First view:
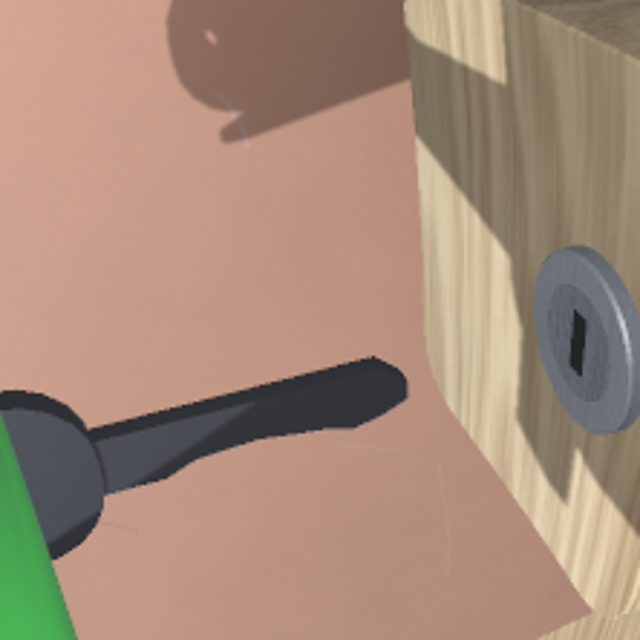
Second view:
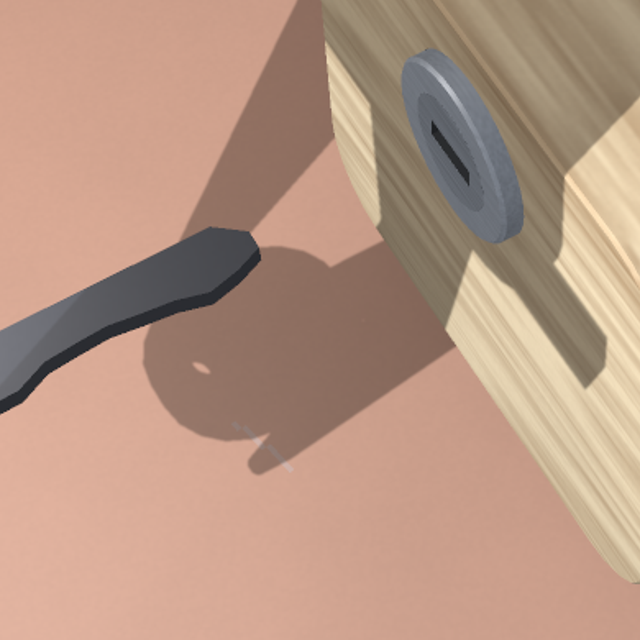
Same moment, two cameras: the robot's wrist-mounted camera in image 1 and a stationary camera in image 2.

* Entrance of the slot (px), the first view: (578, 343)
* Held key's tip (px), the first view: (404, 383)
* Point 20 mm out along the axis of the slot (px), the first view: (422, 387)
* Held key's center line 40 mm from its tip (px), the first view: (36, 478)
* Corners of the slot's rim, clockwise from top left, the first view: (574, 307), (587, 320), (581, 378), (569, 365)
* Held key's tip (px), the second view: (255, 245)
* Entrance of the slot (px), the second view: (450, 152)
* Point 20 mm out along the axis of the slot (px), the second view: (274, 237)
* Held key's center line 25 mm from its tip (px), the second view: (24, 360)
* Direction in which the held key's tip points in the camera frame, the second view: [0.86, -0.44, 0.27]
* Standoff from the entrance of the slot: 22 mm
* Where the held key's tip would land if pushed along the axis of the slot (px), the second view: (447, 152)
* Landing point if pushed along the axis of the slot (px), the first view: (575, 335)
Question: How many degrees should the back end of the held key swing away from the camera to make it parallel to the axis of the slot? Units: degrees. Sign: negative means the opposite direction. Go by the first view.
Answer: -1
